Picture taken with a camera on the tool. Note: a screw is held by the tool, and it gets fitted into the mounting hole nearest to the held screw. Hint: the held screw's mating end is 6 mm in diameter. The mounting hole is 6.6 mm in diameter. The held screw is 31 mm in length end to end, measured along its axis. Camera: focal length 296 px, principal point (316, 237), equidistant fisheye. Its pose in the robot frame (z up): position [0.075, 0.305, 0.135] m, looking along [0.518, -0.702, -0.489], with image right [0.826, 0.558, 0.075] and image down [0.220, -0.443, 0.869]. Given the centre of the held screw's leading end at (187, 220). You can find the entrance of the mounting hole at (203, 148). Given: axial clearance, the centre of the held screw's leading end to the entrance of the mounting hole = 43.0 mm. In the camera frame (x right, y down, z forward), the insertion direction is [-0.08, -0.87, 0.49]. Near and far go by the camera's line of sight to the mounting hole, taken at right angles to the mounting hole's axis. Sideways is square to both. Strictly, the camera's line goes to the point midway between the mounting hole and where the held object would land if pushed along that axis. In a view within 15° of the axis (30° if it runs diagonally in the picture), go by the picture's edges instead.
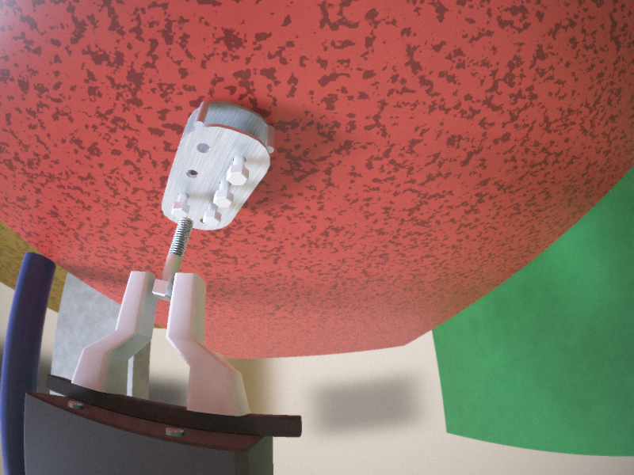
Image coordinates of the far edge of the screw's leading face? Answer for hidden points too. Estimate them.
(186, 223)
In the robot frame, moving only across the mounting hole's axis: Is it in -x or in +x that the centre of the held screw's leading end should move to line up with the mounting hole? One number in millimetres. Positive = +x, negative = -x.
0.7
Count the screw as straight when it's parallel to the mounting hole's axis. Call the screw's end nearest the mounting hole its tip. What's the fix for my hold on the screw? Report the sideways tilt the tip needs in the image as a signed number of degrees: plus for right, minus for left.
-9°
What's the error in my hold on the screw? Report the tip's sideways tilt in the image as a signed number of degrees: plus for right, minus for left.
9°
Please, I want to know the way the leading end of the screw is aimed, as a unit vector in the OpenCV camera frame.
[0.11, -0.89, 0.45]
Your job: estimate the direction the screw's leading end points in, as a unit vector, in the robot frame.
[0.13, 0.14, -0.98]
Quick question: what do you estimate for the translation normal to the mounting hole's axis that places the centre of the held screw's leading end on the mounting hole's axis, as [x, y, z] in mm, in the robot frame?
[0.7, -2.7, 0.0]
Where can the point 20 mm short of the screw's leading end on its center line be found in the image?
(171, 268)
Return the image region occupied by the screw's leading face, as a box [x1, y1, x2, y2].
[180, 216, 194, 224]
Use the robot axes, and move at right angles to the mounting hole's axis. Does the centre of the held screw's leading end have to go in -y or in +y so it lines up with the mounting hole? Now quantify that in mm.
2.7 mm -y
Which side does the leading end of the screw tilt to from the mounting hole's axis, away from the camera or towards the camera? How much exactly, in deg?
7° towards
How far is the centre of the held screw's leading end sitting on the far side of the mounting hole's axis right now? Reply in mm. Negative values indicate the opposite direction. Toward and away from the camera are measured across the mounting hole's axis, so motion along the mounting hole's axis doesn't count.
-2.7
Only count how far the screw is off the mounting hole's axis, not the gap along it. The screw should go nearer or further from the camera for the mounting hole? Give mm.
Further, 2.7 mm.
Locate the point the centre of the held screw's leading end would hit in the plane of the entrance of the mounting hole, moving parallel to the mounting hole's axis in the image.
(203, 143)
